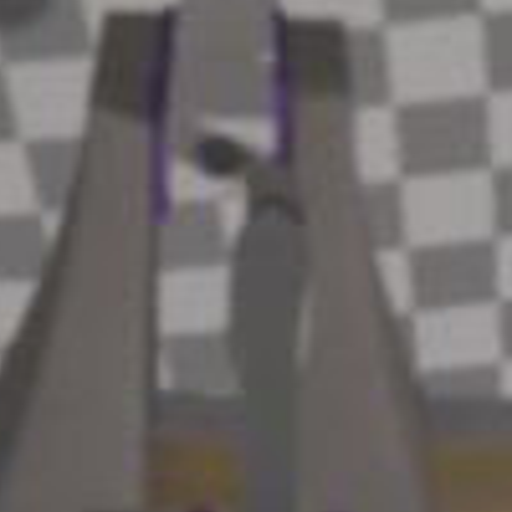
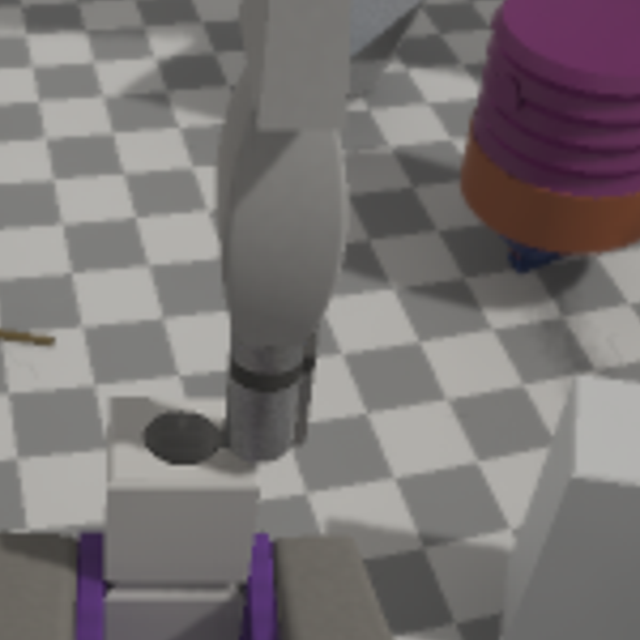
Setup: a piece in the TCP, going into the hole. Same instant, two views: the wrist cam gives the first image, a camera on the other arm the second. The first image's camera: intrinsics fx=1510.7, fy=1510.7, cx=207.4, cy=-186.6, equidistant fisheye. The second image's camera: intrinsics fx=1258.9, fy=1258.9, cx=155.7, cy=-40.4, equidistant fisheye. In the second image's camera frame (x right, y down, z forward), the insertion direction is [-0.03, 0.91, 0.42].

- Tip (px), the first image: x=270, y=182
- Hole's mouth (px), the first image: x=219, y=157
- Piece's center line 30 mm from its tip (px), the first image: x=267, y=414
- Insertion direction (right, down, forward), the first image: [0.03, -0.36, 0.93]
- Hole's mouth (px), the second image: x=182, y=437
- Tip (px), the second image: x=258, y=440
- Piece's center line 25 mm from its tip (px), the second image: x=289, y=54
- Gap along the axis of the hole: 1 mm
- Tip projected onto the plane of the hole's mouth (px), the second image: x=256, y=455
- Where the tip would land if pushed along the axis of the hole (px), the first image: x=270, y=173
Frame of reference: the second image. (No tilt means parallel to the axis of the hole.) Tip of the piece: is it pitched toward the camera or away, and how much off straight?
Toward, 3.3°
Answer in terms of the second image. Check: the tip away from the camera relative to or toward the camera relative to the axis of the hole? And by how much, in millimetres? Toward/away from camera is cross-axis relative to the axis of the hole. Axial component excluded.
Toward, 1 mm
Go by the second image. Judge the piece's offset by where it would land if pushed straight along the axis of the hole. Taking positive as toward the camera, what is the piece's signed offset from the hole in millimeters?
+1 mm
